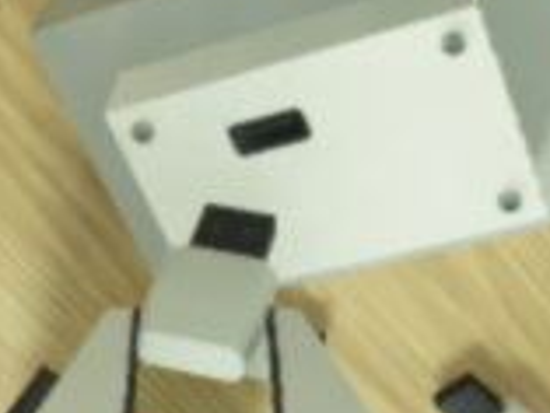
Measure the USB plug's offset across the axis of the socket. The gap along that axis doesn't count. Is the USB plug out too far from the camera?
Yes
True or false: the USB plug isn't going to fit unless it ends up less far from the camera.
True
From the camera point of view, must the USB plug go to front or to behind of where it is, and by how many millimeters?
To front, 3.2 mm
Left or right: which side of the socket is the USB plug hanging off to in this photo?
left
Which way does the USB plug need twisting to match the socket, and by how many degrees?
Counterclockwise, 22.2°
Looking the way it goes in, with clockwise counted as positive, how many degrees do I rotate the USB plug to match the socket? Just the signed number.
-22.2
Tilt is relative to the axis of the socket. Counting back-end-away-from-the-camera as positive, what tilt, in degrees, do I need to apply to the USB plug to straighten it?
-3.3 degrees
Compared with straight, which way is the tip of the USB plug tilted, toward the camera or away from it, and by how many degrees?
Toward the camera, 3.3°
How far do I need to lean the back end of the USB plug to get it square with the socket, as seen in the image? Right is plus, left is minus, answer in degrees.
8.6°
